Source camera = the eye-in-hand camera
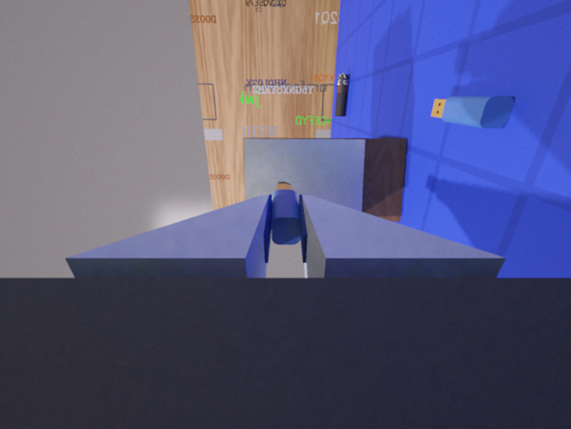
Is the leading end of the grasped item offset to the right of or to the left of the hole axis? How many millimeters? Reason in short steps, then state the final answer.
Tip at (284, 191), hole at (284, 188)
Gap along the axis ≈ 43.8 mm
Pushed straight in, it lands at (284, 187)
Its miss has a component of 0.1 px left
Scale that way ≈ 1.54 px/mm
Offset = 0.1 / 1.54 = 0.1 mm
Answer: Left, 0.1 mm
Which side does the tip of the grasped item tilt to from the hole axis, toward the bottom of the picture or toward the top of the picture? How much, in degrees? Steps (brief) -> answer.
Tip at (284, 191)
30 mm back along its center line: (285, 220)
If it were straight, that would be at (284, 195)
The difference has a component of 25.4 px toward the bottom of the picture
At about 2.71 px/mm, that's 25.4 / 2.71 = 9.4 mm
Its tail end leans asin(9.4 / 30) = 18° that way, so its tip points toward the top of the picture
Answer: Up, 18°
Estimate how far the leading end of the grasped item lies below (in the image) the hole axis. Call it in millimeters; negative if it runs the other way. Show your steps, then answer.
Tip at (284, 191), hole at (284, 188)
Gap along the axis ≈ 43.8 mm
Pushed straight in, it lands at (284, 187)
Its miss has a component of 1.4 px toward the top of the picture
Scale that way ≈ 1.55 px/mm
Offset = 1.4 / 1.55 = 0.9 mm
Answer: -0.9
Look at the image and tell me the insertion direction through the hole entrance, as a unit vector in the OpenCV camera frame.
[0.00, -0.15, 0.99]
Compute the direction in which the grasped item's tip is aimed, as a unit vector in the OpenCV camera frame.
[-0.02, -0.45, 0.89]
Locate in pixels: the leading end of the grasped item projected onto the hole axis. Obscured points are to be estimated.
(284, 193)
